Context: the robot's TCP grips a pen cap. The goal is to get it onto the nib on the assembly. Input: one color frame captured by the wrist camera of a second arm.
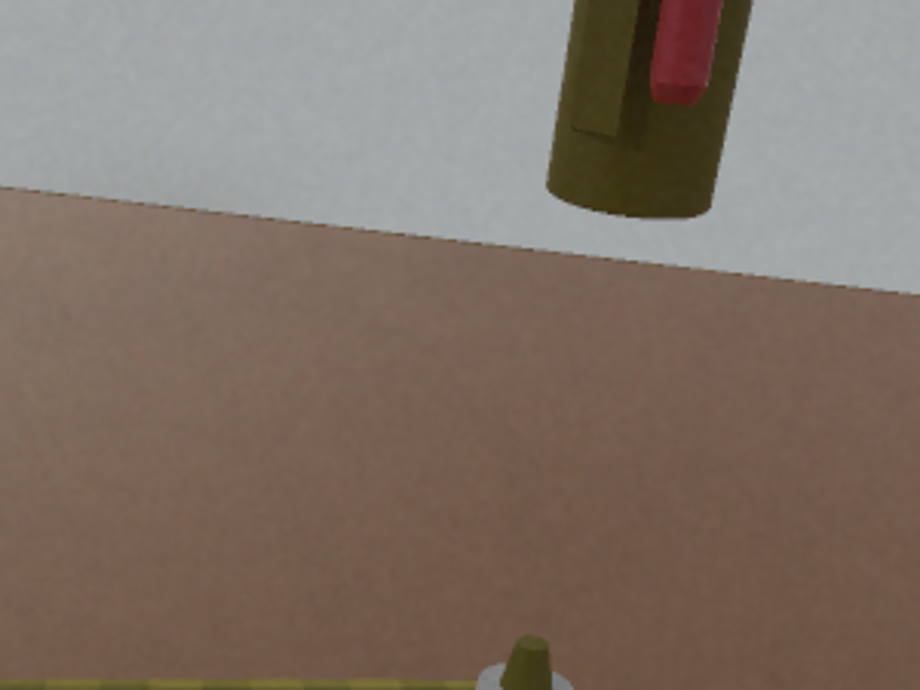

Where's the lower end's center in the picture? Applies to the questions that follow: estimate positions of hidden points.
x=627, y=197

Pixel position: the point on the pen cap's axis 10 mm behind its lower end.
x=643, y=106

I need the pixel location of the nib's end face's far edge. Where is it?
x=534, y=635

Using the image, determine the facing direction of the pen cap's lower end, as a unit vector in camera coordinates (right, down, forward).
[-0.09, 0.89, 0.44]

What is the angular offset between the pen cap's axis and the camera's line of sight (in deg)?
77

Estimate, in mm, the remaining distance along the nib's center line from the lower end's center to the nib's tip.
55 mm

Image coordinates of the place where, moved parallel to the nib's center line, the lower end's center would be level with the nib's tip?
x=554, y=638

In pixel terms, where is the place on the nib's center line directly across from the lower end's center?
x=602, y=198

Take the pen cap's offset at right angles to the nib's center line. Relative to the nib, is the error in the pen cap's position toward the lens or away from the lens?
Away from the lens

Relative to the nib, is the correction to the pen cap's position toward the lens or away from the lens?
Toward the lens

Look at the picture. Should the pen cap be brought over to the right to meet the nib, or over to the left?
left

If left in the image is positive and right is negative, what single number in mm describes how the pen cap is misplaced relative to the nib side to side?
-3 mm

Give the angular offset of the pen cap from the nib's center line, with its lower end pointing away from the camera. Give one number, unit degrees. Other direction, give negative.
4
